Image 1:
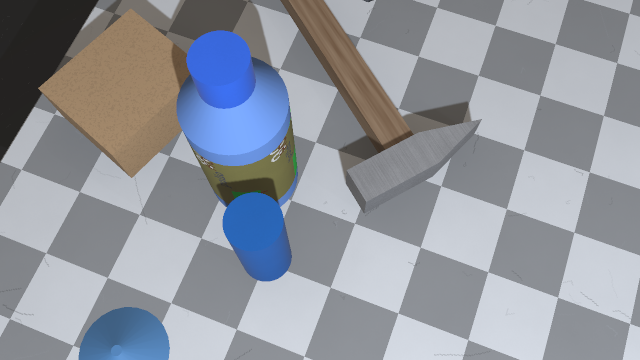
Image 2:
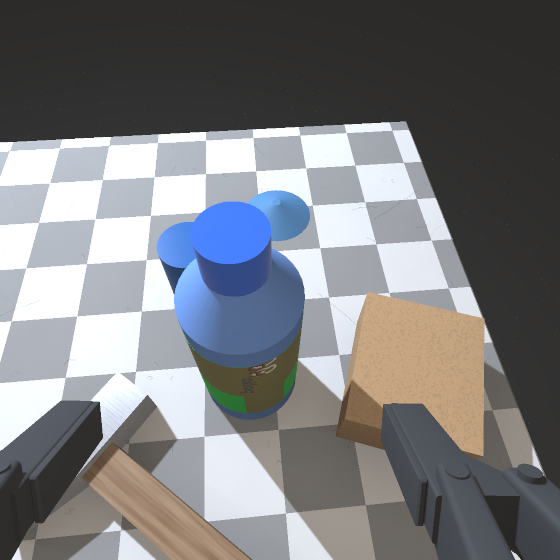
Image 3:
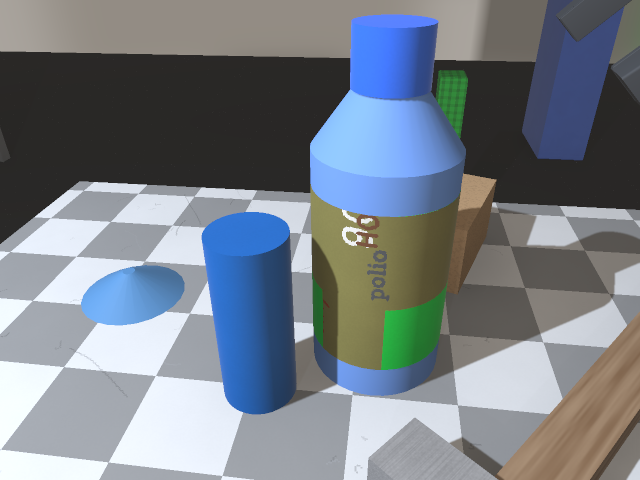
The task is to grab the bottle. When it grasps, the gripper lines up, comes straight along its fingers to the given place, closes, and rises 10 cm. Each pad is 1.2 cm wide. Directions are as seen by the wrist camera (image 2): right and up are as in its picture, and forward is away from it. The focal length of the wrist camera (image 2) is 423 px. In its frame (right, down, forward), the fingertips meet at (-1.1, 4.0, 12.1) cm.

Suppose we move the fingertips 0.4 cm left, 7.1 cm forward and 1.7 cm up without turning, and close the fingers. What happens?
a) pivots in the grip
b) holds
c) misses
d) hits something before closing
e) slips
b

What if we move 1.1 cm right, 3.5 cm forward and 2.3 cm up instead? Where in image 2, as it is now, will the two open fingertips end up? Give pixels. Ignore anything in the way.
(172, 327) and (389, 328)
